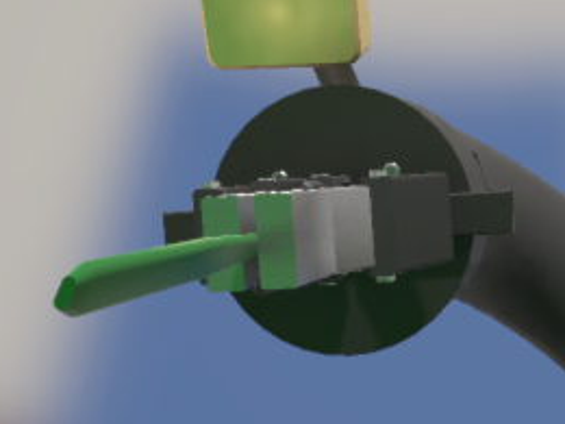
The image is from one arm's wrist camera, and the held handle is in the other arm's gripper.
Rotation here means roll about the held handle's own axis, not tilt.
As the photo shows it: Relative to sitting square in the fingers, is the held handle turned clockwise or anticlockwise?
clockwise
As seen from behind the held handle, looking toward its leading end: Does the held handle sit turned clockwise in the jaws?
no
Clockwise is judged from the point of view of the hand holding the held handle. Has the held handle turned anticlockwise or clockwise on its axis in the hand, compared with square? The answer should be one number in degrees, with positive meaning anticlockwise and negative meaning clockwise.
30.0
